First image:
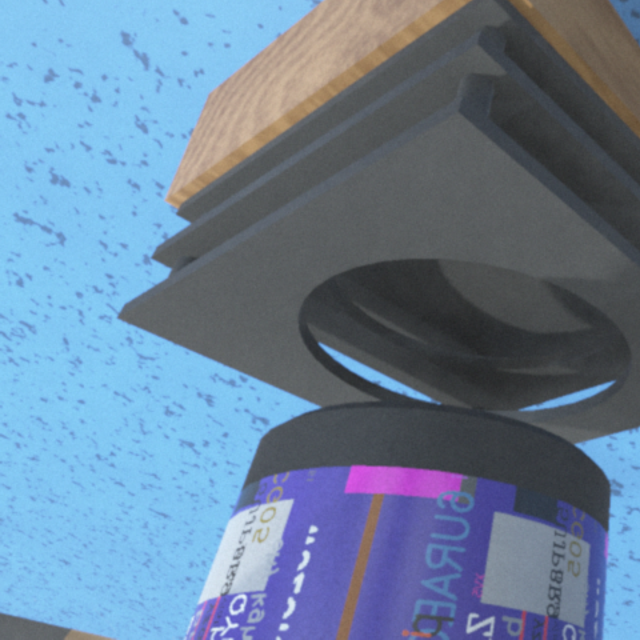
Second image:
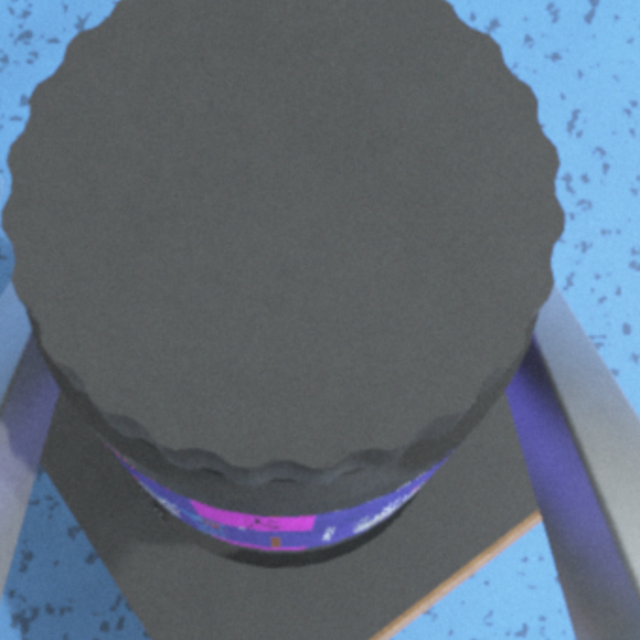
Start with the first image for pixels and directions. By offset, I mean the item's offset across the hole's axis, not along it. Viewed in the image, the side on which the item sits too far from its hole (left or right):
Left
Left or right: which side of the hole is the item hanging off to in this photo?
left
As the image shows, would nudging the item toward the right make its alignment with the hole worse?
No
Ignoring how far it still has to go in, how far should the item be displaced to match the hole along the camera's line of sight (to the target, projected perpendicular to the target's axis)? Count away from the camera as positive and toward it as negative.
+1.5 mm
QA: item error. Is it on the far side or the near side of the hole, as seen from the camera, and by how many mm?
Near side, 1.5 mm
